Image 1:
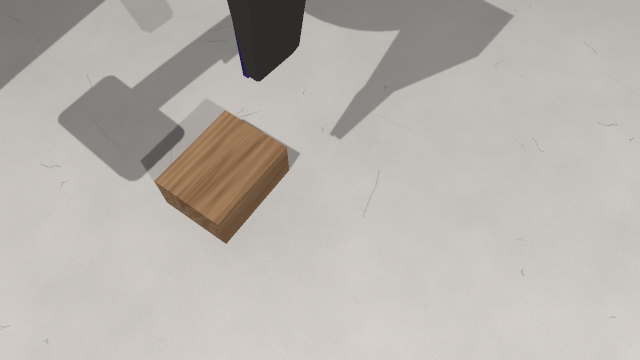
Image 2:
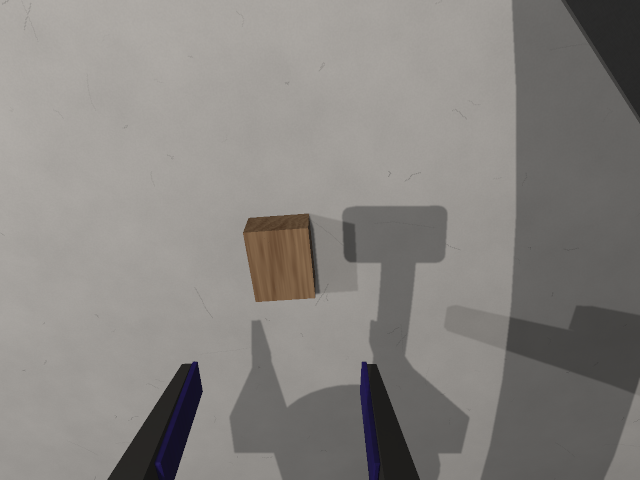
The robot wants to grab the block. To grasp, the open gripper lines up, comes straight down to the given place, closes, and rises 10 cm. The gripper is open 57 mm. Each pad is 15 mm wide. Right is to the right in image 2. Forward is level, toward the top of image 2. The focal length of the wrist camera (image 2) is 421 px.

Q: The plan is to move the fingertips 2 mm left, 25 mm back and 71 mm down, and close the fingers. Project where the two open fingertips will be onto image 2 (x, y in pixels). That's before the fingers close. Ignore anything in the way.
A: [237, 311] and [344, 312]

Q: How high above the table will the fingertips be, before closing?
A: 10 mm

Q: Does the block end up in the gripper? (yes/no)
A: no

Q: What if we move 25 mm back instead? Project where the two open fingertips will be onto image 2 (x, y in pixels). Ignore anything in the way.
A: [209, 424] and [357, 425]

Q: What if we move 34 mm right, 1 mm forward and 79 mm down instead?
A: [303, 262] and [412, 262]

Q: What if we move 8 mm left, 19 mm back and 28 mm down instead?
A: [203, 360] and [334, 360]

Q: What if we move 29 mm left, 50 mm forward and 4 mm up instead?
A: [75, 259] and [269, 260]
